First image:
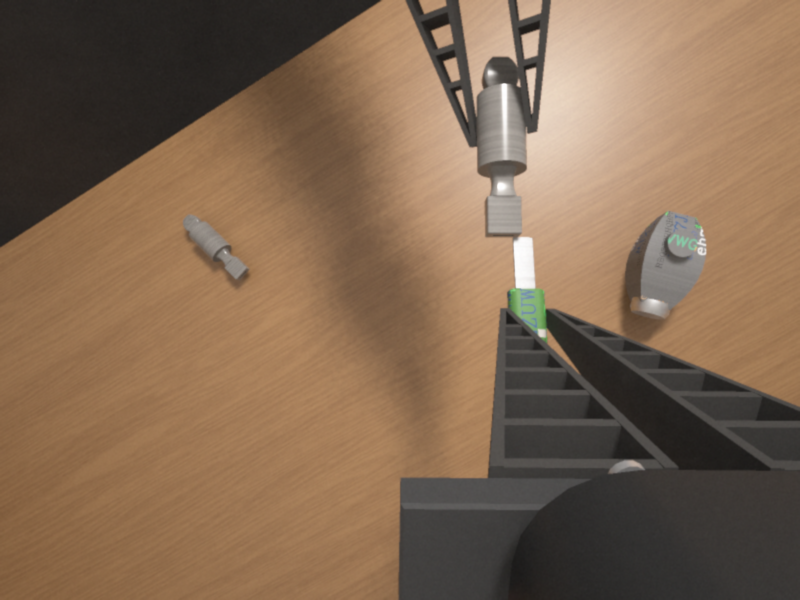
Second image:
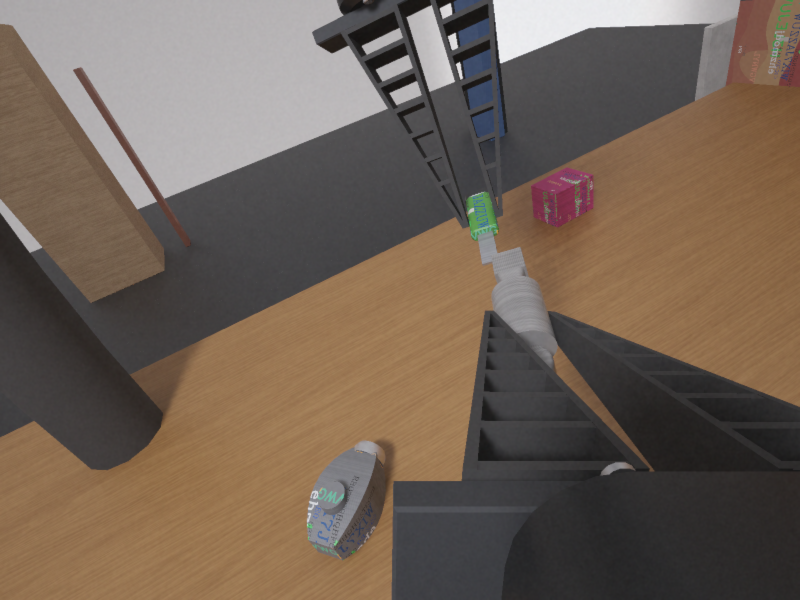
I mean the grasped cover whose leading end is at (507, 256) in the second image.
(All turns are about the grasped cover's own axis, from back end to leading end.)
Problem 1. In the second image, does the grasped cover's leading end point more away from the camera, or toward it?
Away
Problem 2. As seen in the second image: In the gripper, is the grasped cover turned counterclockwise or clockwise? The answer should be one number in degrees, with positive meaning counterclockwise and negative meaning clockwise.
23
